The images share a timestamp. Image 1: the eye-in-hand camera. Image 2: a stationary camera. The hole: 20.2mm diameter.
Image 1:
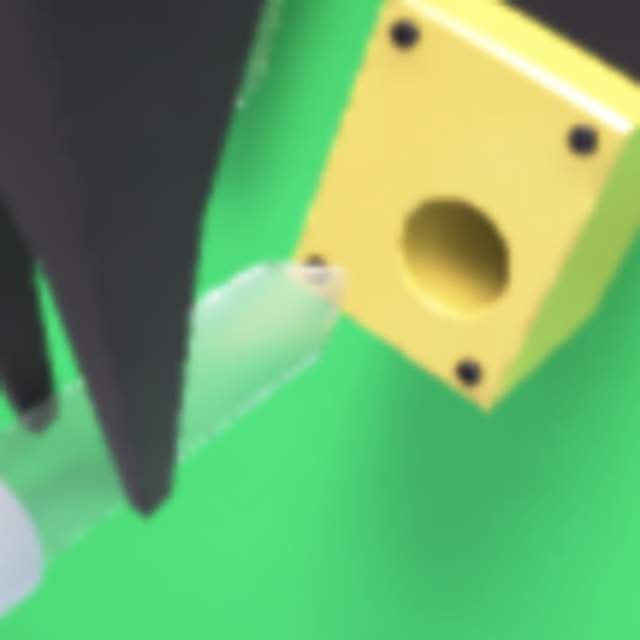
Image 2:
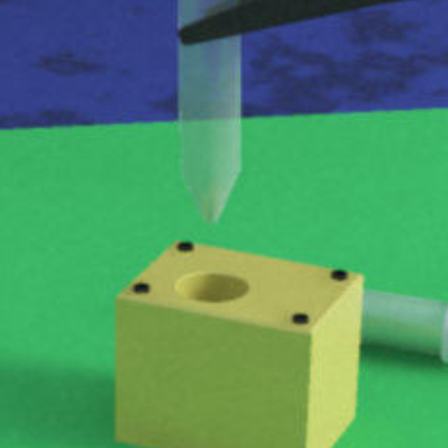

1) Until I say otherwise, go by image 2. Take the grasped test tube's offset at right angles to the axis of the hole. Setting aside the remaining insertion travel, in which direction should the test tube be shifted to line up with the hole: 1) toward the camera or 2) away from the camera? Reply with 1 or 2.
1
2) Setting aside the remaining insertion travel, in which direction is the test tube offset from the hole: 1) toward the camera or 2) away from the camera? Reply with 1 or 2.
2
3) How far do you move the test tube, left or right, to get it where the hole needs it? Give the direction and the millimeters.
1.2 mm right
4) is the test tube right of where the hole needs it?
no
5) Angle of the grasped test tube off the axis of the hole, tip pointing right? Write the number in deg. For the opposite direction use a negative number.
2
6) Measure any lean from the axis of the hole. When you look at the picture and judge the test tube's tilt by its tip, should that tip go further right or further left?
The tip should go further left.
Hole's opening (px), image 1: (453, 257)
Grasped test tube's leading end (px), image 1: (337, 278)
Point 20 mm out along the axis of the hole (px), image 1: (391, 301)
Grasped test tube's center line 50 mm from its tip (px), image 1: (130, 420)
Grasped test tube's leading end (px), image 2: (209, 220)
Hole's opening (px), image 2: (212, 286)
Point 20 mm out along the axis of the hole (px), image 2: (214, 221)
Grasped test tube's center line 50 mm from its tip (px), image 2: (209, 50)
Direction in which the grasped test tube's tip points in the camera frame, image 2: [0.01, 0.88, 0.48]
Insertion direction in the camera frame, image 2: [-0.02, 0.87, 0.50]
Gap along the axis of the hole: 14.9 mm
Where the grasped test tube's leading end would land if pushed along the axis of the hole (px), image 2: (208, 267)
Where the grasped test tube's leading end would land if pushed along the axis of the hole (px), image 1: (384, 247)
